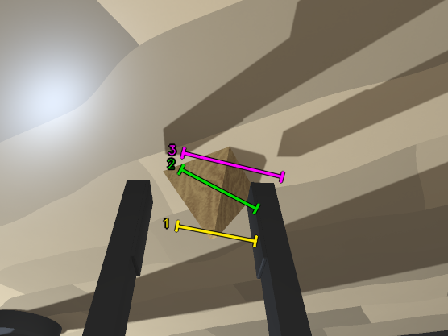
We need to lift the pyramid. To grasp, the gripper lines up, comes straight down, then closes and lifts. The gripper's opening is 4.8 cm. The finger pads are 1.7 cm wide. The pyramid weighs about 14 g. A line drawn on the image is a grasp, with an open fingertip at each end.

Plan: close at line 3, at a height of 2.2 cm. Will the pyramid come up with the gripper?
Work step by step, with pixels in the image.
Open fingertips: (183, 152) and (282, 176)
Way in: clear.
Between the pads: nothing. They close 1.5 cm to the side of it.
Answer: No
